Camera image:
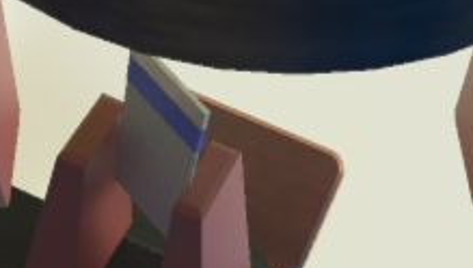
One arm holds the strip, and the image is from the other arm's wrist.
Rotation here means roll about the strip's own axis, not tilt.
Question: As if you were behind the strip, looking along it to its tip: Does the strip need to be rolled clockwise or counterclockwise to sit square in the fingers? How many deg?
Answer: 26 degrees clockwise

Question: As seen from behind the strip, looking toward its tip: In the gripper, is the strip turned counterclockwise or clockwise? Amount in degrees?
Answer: 26 degrees counterclockwise

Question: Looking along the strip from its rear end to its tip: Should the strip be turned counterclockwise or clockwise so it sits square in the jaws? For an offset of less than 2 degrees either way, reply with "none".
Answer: Clockwise

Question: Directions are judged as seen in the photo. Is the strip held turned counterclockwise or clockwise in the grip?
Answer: Clockwise
